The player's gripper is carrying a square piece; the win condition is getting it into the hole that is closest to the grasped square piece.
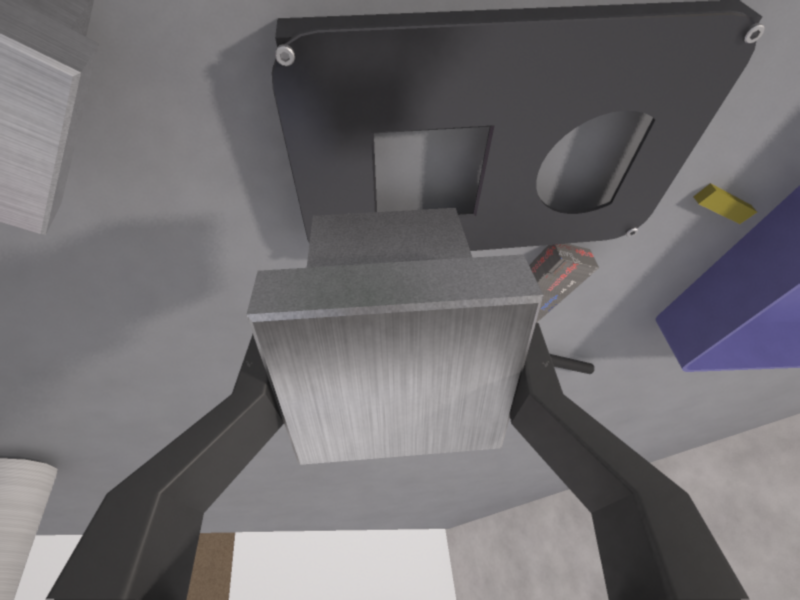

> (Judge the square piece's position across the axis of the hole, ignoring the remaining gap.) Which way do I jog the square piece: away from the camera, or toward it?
away
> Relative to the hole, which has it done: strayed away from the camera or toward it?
toward
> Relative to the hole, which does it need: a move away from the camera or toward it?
away
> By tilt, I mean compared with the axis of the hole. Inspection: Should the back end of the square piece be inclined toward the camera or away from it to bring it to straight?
The back end should be inclined 12.1° away from the camera.
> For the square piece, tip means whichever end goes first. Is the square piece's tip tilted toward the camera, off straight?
No.
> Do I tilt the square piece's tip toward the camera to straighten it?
Yes.
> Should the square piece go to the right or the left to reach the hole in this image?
The right
